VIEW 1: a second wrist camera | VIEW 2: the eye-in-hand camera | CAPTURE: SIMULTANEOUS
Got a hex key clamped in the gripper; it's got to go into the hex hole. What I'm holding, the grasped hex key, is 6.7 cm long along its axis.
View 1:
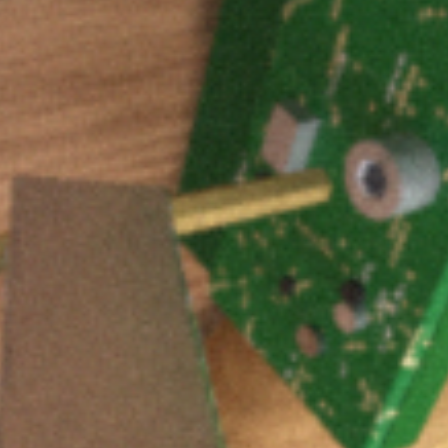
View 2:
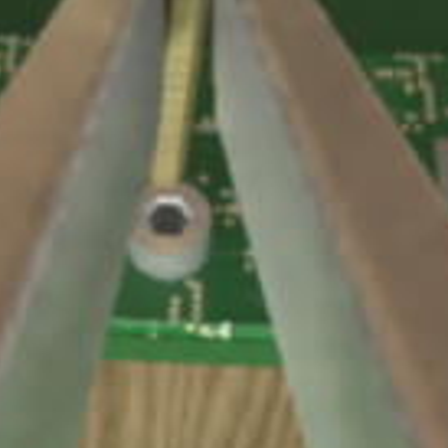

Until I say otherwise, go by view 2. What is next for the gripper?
Swing the hex key's tail end 4° to the left, pivoting on its tip. Twist it 3° clockwise, as seen from its tail end. Shift the hex key 2.9 mm nearer to the camera. Then guide it straight in.
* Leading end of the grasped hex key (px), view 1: [320, 183]
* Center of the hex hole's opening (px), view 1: [372, 180]
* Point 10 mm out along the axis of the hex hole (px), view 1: [320, 196]
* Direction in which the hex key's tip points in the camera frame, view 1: [0.86, -0.18, 0.49]
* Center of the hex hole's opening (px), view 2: [167, 216]
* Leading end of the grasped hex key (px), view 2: [163, 171]
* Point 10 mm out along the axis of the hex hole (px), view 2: [166, 180]
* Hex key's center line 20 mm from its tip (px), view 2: [173, 89]
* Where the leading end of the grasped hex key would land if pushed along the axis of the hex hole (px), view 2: [164, 198]
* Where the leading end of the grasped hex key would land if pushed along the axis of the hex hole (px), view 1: [358, 172]

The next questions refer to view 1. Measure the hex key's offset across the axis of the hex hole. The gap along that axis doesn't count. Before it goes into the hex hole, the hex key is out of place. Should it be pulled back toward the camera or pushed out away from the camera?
Pulled back

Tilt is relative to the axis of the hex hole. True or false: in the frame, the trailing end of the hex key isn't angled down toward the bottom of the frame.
True
